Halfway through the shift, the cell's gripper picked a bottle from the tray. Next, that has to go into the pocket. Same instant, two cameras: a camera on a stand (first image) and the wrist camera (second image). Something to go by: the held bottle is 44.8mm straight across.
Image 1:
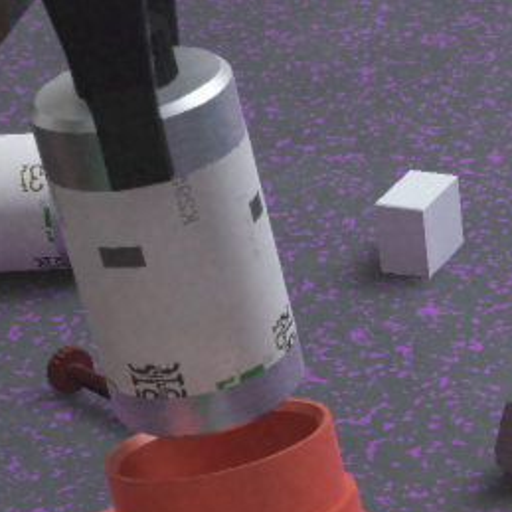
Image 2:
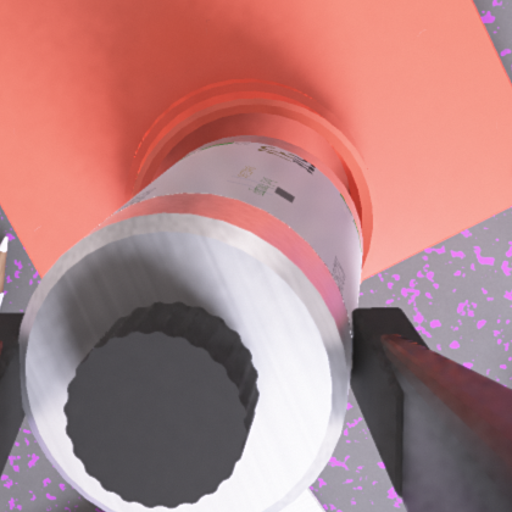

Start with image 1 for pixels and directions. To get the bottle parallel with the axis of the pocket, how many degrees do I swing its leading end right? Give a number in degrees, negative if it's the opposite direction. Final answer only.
-1
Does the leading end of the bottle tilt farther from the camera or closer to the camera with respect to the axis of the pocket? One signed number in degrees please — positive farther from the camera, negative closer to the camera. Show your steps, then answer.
If it were straight, the bottle would be seen about 74° from end-on
It's seen about 63° from end-on
Its rear end leans 74 - 63 = 11° closer to the camera, so its leading end points farther from the camera
=> 11
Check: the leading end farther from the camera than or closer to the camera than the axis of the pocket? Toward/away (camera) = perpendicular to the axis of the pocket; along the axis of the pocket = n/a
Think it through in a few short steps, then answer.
Image 1: leading end at (211,393), pocket at (217,438)
Image 2: leading end at (252,242), pocket at (253,223)
Let g be the gap along the axis, d the offset away from image 1's camera, and s the offset to the right in image 1
s ≈ 1.3 mm
In image 1 it looks 10.5 mm out along the axis: 0.96 g + 0.29 d = 10.5
In image 2 it looks -1.4 mm across the axis (right is positive): 0.99 d - 0.14 s = -1.4
Solving: g = 11.3 mm, d = -1.2 mm
=> Closer
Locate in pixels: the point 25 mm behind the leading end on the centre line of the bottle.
(186,299)
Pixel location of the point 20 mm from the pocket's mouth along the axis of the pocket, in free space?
(197,358)
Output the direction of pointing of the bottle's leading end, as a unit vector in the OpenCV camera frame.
[0.13, 0.86, 0.50]
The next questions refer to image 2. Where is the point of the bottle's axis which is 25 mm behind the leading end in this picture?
(234,274)
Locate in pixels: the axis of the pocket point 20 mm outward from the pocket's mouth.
(260,244)
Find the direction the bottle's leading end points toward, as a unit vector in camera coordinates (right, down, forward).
[0.18, -0.17, 0.97]
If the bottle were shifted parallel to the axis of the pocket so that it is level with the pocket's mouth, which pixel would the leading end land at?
(249,230)
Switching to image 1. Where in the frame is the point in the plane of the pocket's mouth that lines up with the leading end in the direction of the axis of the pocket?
(223,438)
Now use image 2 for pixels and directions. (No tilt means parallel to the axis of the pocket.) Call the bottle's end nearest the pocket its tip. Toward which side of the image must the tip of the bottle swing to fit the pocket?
Left
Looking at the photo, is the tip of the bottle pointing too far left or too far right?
It's pointing too far right.
